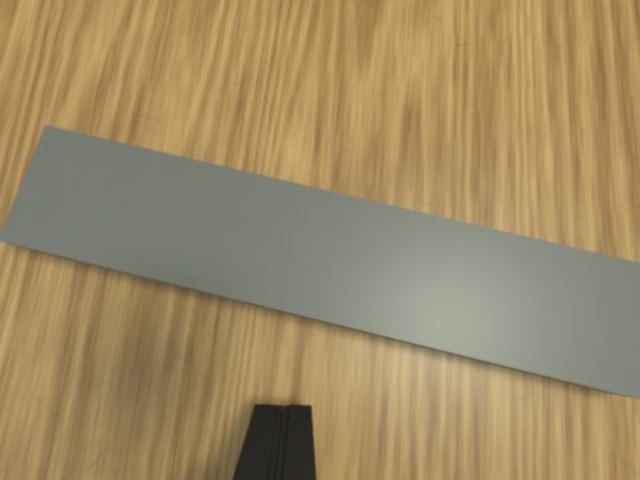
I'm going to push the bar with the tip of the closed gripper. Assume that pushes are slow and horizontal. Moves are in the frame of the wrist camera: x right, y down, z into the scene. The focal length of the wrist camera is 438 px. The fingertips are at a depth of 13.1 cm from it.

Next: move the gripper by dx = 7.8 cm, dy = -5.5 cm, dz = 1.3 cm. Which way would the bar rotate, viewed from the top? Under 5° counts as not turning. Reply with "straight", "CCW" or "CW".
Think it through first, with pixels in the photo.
The push goes from (283, 430) to (526, 244).
In the photo, it goes mostly right.
The center of mass is at (324, 257).
The push's line passes below the center of mass.
Pushing right, below the center of mass, turns it counterclockwise.
Answer: CCW

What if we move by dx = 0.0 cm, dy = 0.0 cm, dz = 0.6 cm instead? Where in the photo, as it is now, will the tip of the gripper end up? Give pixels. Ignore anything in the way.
(285, 421)

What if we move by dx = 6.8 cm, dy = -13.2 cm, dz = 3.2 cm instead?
(473, 37)

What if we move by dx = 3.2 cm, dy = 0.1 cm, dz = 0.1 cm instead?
(389, 432)
